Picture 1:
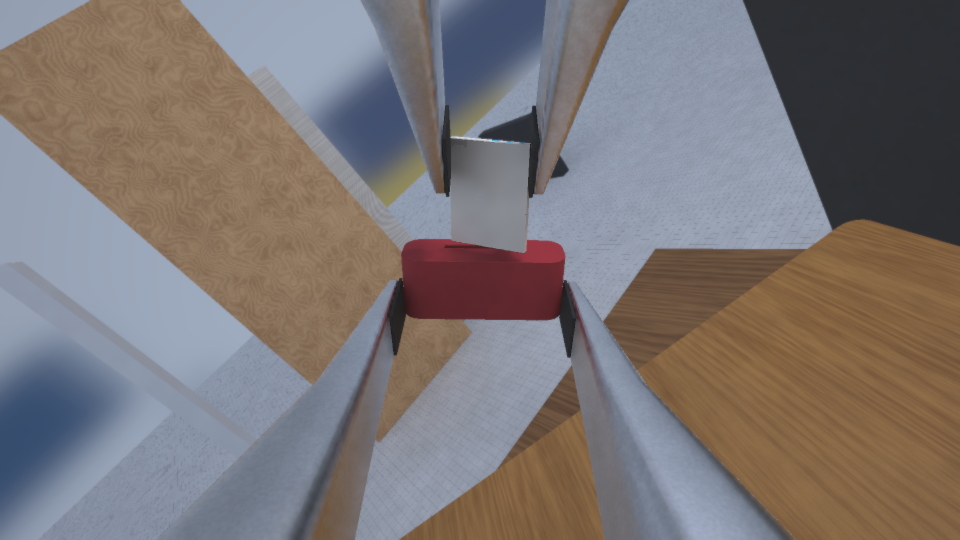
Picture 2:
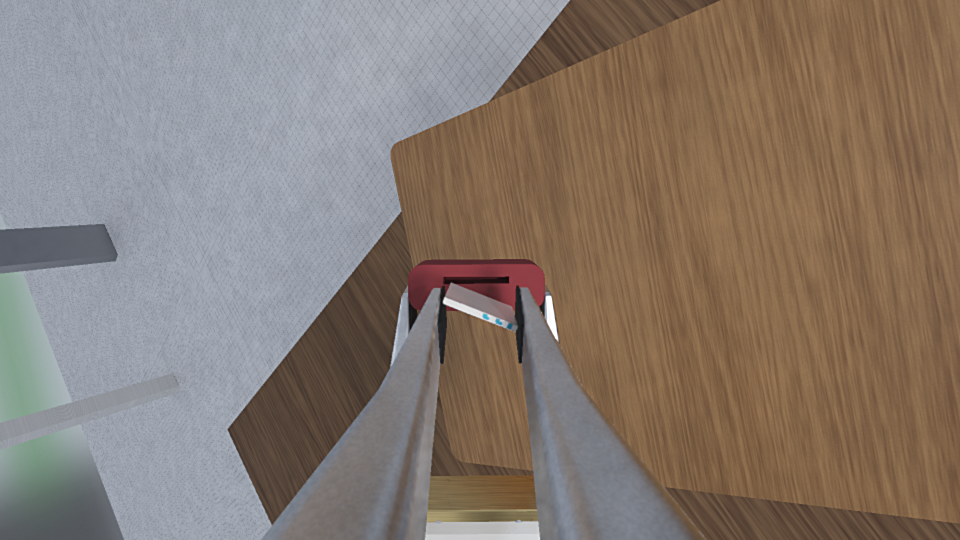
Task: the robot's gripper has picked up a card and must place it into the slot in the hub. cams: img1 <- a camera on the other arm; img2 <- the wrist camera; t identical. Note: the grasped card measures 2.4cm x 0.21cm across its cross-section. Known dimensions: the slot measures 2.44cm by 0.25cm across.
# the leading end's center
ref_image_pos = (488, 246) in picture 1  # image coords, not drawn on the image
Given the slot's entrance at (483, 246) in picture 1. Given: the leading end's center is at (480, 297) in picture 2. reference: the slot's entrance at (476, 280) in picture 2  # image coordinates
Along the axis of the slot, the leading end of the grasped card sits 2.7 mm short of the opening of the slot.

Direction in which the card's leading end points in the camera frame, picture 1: [-0.01, 0.90, 0.44]
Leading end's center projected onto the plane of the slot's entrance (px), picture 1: (487, 254)
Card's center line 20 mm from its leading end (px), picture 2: (480, 307)
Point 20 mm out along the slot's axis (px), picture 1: (483, 185)
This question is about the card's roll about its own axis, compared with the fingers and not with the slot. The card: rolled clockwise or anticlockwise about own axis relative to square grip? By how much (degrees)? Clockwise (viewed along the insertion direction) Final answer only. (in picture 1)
22 deg clockwise
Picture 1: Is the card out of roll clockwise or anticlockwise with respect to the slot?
Clockwise
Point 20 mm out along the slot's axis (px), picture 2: (475, 288)
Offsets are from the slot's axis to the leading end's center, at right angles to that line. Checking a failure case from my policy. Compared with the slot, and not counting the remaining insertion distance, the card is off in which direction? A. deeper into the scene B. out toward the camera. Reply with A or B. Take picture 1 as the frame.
B
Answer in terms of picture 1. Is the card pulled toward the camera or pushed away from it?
pulled
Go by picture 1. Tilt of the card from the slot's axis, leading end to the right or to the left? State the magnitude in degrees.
0 deg
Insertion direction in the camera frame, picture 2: [0.00, -0.11, 0.99]
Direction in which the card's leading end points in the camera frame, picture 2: [0.00, -0.11, 0.99]
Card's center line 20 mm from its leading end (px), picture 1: (489, 182)
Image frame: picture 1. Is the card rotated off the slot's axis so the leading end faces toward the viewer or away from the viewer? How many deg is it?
0 deg
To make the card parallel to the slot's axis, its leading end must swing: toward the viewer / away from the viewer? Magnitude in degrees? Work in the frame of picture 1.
0 deg
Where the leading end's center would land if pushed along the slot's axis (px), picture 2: (480, 295)
